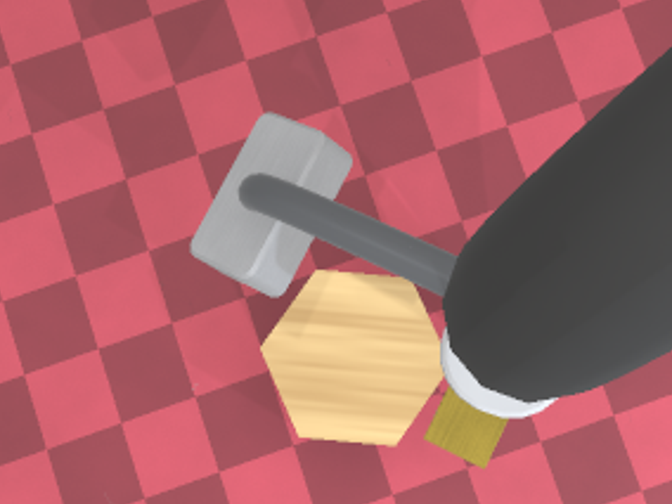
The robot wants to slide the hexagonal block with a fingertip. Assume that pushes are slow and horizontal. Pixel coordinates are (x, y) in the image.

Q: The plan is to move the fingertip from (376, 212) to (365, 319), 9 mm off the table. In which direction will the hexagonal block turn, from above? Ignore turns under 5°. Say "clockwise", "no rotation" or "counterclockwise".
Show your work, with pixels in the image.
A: In the image, it goes mostly down.
The center of mass is at (358, 358).
The push's line passes through the center of mass.
Pushing down, through the center of mass, slides it with almost no turn.
Answer: no rotation
